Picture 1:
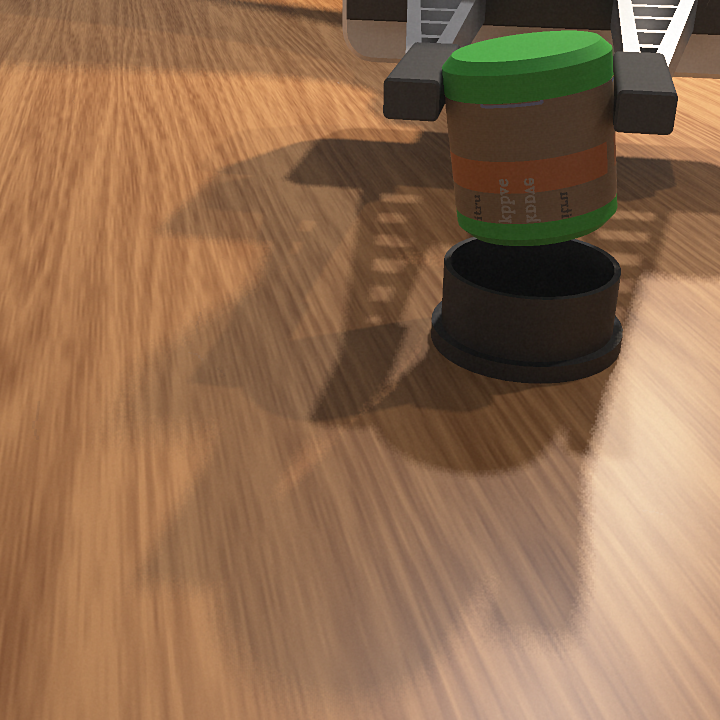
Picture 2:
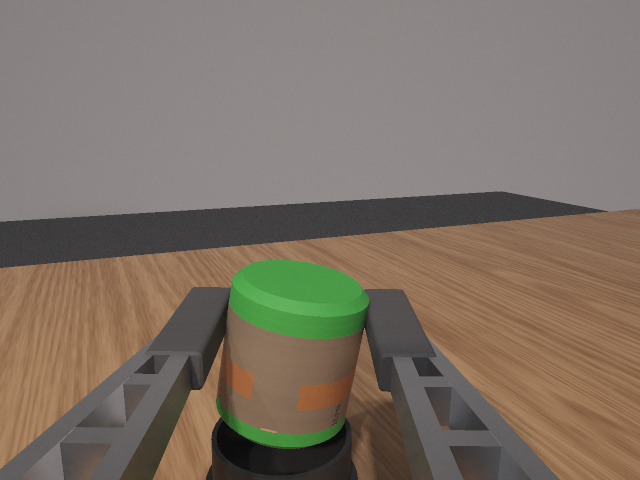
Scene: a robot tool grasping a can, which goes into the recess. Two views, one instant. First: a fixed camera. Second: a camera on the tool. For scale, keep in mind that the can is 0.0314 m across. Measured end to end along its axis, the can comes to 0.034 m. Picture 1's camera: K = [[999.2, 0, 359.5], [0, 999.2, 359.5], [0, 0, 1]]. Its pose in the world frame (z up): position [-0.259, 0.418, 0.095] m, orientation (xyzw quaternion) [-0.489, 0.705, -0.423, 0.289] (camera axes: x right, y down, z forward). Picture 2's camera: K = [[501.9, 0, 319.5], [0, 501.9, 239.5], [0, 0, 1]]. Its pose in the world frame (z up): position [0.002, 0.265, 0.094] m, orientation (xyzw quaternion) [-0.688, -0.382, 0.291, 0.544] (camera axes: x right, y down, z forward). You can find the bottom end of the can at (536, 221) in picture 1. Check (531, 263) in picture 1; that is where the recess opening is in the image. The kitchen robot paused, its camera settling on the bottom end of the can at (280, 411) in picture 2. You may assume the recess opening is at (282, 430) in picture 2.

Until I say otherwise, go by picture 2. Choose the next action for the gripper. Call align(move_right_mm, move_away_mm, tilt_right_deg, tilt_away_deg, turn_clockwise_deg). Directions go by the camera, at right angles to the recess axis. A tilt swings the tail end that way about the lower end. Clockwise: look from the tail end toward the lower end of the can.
align(0.4, 3.3, -9, 1, 0)
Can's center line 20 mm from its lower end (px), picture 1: (530, 122)
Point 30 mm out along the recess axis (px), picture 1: (545, 114)
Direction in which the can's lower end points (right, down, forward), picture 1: [0.14, 0.89, 0.43]
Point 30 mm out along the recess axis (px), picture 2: (281, 320)
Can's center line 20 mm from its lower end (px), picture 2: (293, 337)
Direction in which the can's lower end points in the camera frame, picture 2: [-0.17, 0.96, 0.24]
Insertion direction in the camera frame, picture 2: [-0.01, 0.97, 0.24]
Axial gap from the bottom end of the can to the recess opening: 7.7 mm
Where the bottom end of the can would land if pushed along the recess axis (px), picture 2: (280, 439)
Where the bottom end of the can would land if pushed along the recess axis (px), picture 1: (533, 257)

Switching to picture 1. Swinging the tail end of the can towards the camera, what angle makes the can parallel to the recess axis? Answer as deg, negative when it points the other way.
1
